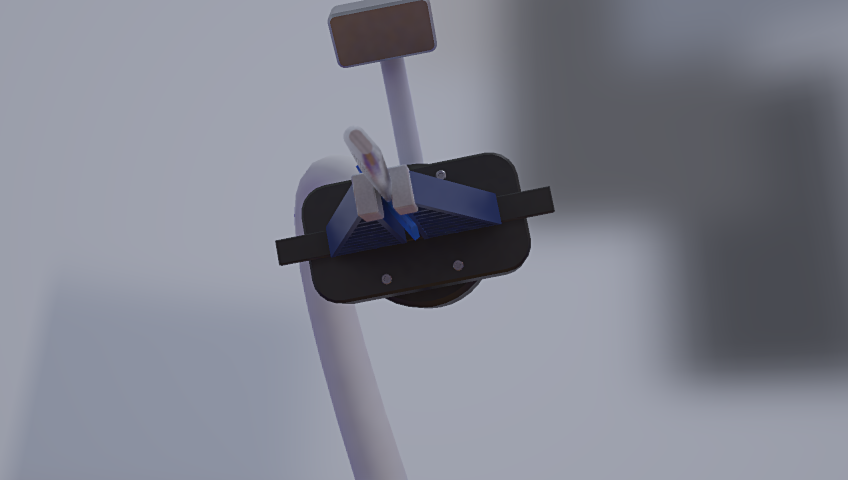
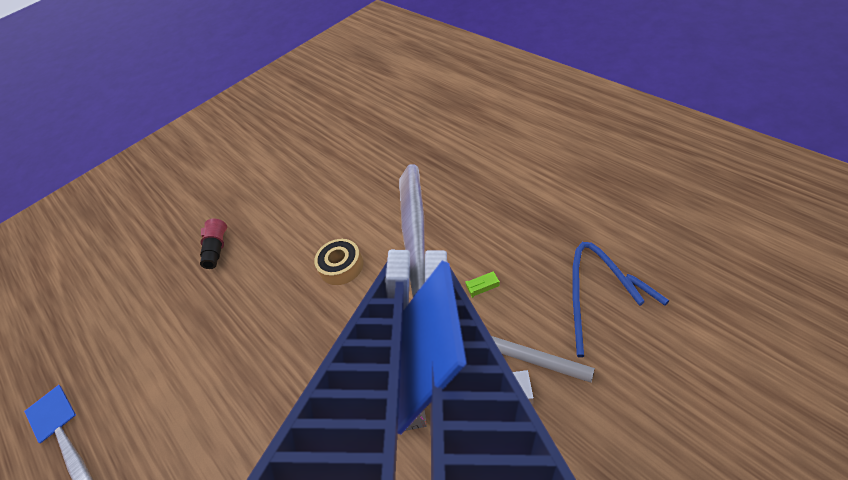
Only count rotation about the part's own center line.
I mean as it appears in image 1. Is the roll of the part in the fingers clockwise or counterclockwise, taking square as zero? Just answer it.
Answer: Counterclockwise
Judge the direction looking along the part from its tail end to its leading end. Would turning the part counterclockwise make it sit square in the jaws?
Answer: Yes
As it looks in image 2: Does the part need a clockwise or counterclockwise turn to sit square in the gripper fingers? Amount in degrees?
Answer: Counterclockwise, 30°
